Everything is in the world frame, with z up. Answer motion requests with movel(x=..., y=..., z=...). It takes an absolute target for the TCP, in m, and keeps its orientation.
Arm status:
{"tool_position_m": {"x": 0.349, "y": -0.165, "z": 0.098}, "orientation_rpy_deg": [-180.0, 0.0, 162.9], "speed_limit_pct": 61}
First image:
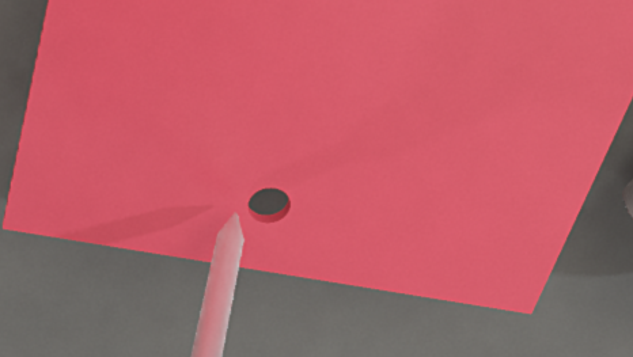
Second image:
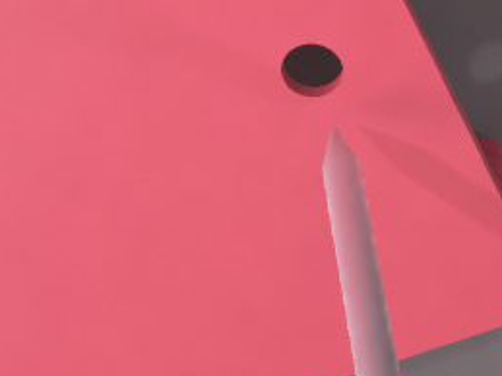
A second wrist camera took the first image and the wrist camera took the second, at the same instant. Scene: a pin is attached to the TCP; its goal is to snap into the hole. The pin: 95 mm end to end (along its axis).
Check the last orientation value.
[-180.0, 0.0, 162.9]

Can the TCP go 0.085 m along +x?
movel(x=0.434, y=-0.165, z=0.098)

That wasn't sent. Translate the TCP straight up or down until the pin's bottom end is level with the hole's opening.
movel(x=0.349, y=-0.165, z=0.095)
